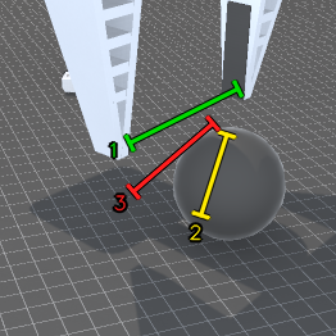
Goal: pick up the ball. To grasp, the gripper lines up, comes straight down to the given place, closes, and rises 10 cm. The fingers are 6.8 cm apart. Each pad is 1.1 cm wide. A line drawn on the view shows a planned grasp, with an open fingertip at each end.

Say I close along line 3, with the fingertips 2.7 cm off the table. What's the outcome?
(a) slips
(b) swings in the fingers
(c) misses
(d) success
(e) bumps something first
a
